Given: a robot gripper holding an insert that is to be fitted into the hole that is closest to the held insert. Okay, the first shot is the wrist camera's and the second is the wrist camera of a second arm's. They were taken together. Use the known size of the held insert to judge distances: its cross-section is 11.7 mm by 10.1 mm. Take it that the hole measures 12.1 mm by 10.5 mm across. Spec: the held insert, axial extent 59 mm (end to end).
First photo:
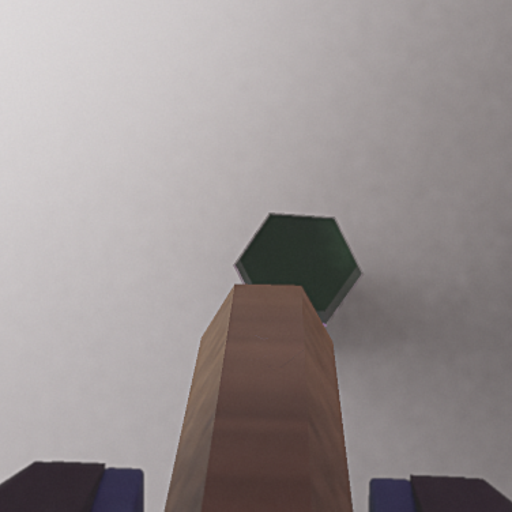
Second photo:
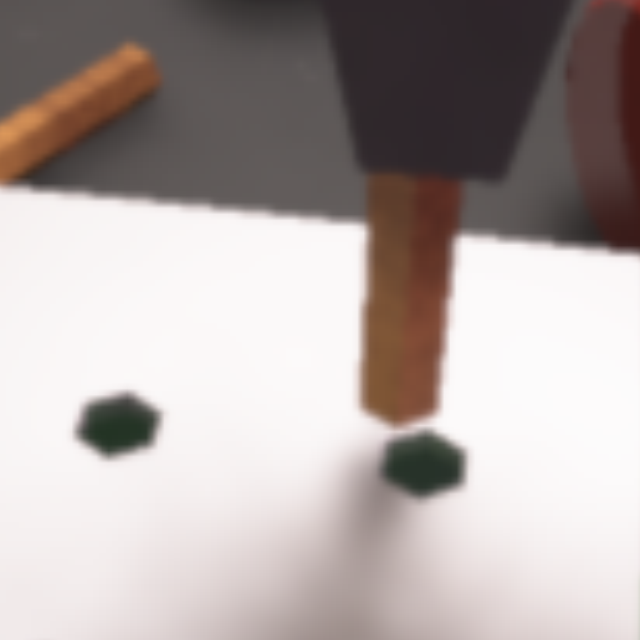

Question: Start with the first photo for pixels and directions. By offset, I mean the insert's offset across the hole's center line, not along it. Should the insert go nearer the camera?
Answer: Yes
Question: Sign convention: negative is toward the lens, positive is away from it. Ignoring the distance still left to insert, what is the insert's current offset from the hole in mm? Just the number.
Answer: 4
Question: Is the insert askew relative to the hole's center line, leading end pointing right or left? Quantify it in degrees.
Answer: 0°
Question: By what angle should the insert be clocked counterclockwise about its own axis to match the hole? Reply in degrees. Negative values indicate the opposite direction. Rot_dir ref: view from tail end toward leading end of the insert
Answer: -3
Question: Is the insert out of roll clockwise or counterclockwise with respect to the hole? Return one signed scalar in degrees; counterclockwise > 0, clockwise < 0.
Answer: 3
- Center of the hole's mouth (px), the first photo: (298, 269)
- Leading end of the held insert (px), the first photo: (266, 338)
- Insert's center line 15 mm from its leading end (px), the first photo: (263, 406)
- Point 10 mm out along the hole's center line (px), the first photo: (299, 302)
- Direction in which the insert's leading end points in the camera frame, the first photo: [0.06, -0.17, 0.98]
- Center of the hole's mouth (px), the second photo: (424, 462)
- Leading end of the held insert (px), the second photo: (399, 396)
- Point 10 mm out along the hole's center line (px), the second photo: (430, 408)
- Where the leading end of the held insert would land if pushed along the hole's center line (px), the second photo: (395, 443)
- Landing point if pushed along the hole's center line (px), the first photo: (268, 308)
